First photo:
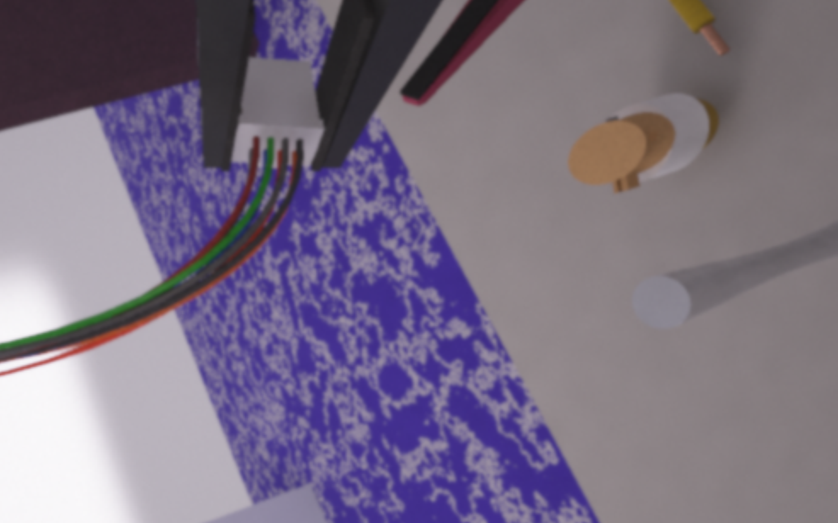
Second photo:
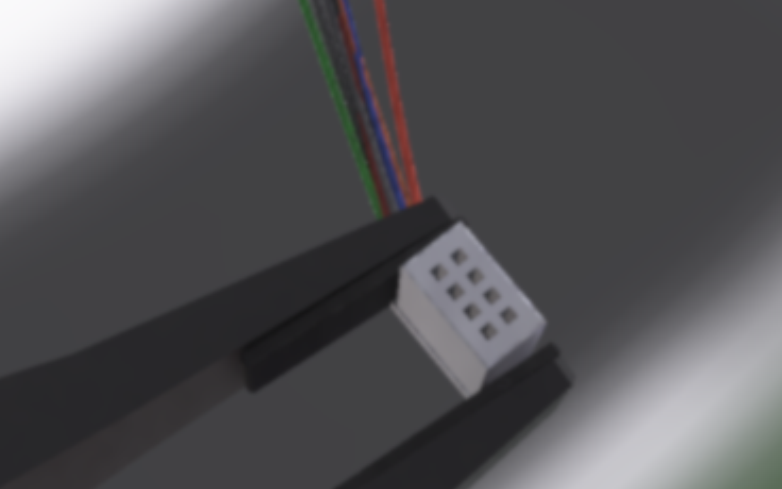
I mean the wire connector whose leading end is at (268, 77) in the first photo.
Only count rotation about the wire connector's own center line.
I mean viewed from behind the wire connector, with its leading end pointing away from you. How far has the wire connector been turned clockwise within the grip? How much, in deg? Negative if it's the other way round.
4.3
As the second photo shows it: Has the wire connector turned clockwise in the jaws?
no
